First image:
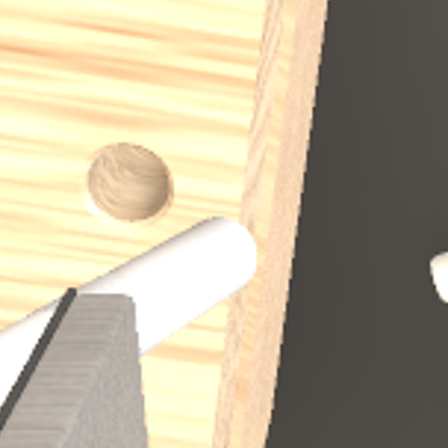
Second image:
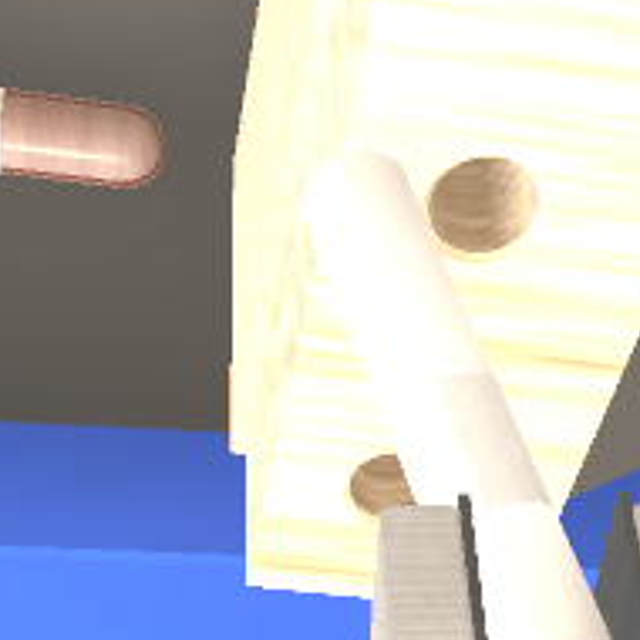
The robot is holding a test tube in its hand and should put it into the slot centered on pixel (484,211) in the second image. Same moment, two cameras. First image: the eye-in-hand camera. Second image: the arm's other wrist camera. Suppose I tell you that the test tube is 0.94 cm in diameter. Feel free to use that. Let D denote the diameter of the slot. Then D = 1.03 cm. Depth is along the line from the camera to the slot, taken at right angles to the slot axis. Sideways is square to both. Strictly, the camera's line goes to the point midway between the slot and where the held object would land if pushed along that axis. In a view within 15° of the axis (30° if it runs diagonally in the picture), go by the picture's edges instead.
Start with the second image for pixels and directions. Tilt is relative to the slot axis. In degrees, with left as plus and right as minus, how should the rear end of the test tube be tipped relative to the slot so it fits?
+14°

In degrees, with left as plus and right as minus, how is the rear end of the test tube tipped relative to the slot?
-14°

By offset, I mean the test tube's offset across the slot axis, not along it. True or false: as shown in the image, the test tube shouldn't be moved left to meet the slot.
True

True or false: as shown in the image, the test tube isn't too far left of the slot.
False

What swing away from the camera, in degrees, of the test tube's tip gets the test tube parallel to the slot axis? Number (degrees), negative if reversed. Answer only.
14

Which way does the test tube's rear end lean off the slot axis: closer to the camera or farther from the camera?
farther

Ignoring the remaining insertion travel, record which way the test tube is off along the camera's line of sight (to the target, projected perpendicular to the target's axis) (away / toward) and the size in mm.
Toward, 8.3 mm

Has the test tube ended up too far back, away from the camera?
No
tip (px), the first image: (225, 252)
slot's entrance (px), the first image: (126, 186)
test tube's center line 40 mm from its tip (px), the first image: (34, 368)
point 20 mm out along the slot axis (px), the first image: (83, 264)
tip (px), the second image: (351, 187)
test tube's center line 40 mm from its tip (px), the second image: (512, 571)
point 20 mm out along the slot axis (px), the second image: (507, 353)
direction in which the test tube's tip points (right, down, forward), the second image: [-0.30, -0.87, 0.41]
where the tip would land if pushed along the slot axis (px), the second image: (348, 150)
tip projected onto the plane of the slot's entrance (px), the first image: (232, 231)
